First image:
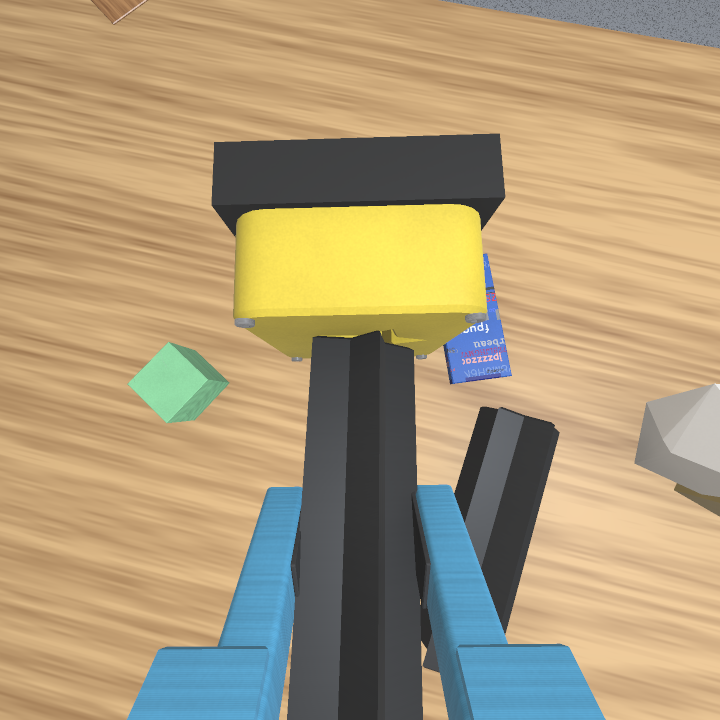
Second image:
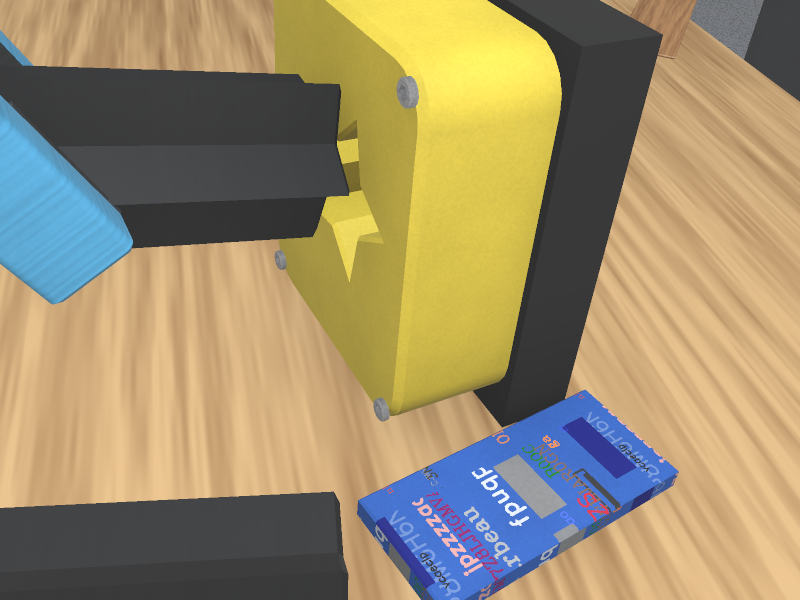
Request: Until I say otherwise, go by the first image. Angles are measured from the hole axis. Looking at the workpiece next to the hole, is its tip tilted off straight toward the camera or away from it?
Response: Its tip is tilted off away from the camera.

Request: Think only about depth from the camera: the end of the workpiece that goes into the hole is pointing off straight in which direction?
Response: Away from the camera

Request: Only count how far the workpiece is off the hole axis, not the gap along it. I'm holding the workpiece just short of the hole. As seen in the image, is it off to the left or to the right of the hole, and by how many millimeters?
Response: To the left, 4.1 mm

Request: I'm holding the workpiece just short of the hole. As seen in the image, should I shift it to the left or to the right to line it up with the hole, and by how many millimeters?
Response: To the right, 4.1 mm

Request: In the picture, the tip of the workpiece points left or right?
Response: right

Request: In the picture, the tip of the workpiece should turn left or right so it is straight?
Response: left

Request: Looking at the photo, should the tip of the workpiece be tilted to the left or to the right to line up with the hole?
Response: To the left.

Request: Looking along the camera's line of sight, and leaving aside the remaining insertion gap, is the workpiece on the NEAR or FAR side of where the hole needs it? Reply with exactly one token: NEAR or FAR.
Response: NEAR
